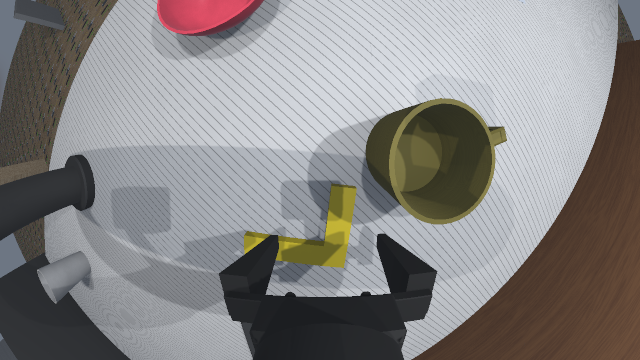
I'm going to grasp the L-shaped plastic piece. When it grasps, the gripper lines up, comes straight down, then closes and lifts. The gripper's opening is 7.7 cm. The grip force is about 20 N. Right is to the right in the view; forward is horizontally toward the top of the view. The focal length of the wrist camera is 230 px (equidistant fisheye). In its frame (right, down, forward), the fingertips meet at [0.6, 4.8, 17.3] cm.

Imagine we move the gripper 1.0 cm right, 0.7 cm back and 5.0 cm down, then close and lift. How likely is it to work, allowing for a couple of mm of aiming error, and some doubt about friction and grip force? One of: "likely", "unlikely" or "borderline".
likely

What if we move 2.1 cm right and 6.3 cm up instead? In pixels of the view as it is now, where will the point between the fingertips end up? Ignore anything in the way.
[367, 292]

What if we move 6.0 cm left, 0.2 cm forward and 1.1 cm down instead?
[255, 231]
